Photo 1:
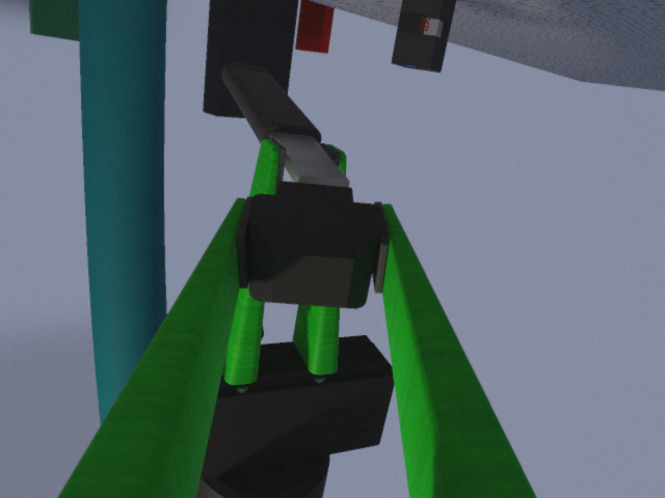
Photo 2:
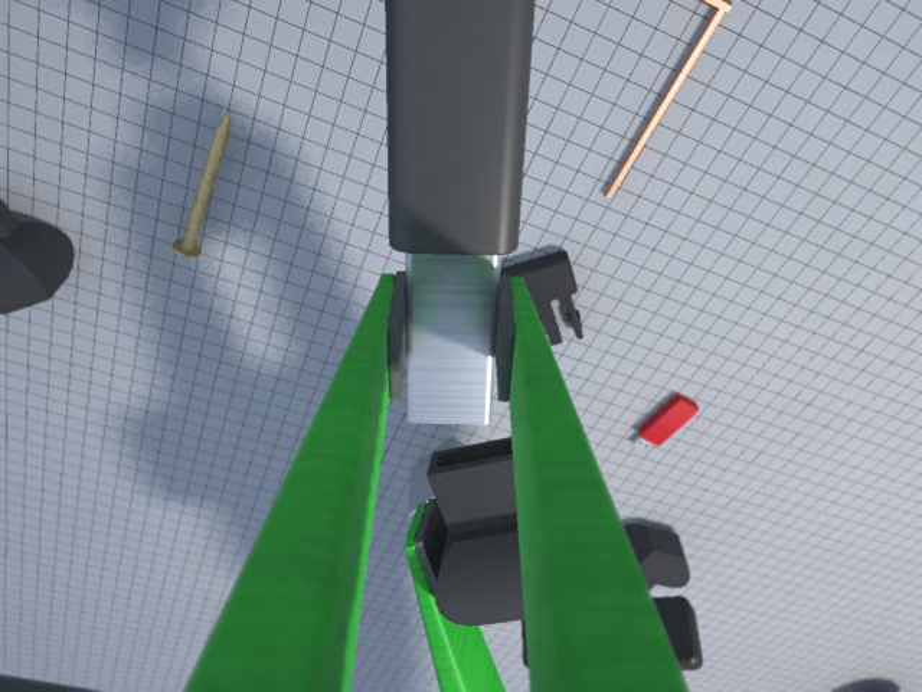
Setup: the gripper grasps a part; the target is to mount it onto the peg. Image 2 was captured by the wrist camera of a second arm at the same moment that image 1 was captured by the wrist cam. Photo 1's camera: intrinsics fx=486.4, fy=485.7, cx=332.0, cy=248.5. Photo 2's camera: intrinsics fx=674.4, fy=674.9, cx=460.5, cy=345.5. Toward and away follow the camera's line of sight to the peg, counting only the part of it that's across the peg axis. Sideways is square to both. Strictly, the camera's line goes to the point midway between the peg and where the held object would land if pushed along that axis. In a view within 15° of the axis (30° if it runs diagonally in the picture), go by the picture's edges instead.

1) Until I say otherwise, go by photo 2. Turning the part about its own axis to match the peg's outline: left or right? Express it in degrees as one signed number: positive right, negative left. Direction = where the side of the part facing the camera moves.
8
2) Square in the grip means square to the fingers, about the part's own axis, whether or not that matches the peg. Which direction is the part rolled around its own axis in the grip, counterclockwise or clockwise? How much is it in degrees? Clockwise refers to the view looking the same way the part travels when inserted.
clockwise, 3°
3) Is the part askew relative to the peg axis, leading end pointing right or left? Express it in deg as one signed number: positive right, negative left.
-19
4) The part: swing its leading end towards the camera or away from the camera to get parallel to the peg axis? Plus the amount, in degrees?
towards, 3°
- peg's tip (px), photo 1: (324, 184)
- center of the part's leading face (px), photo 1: (314, 197)
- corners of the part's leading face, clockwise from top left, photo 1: (279, 180), (352, 187), (348, 213), (277, 206)
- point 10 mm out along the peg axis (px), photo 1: (334, 198)
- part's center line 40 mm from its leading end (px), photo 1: (311, 277)
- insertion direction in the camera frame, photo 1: [-0.34, -0.55, 0.76]
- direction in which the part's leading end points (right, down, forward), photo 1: [-0.01, -0.58, 0.82]
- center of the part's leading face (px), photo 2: (476, 453)
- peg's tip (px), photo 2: (448, 417)
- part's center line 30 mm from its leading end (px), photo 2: (511, 558)
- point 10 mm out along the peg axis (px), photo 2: (447, 455)
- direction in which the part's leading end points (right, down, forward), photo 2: [-0.29, -0.89, -0.36]
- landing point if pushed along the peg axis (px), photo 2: (478, 418)
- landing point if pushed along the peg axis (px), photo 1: (305, 183)
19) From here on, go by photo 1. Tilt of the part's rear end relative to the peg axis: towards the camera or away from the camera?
towards
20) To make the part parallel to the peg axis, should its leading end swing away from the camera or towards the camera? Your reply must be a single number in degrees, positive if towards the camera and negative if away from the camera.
10
